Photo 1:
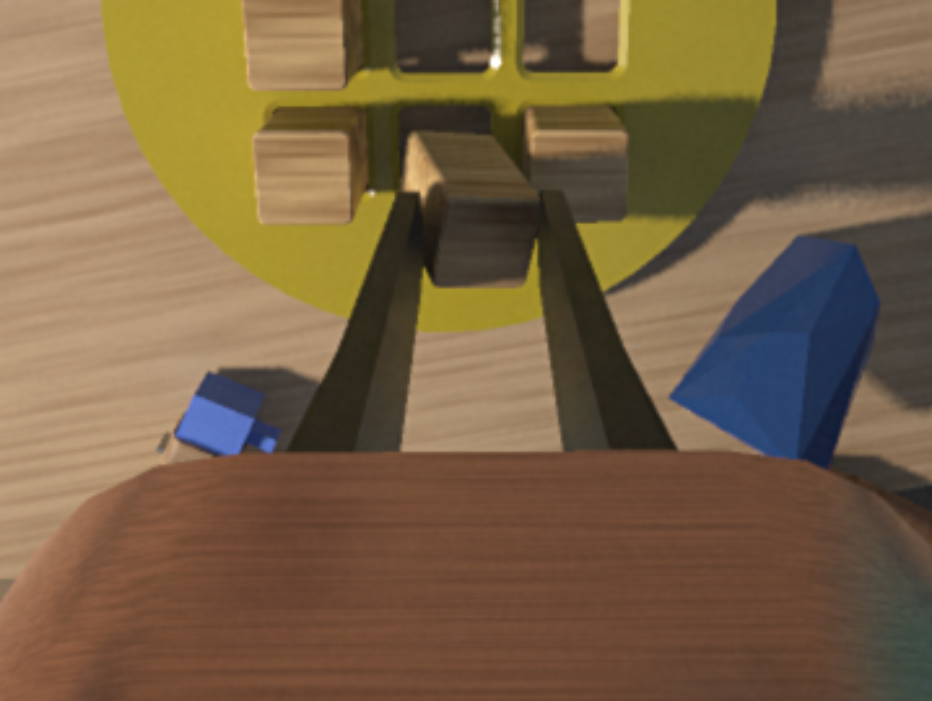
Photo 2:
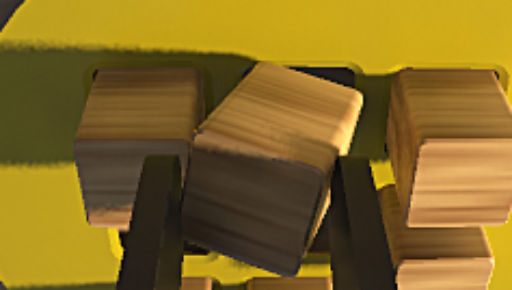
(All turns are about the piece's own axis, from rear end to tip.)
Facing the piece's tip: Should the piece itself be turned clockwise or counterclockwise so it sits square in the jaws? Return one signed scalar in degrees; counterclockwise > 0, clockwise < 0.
-12

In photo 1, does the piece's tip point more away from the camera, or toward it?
away
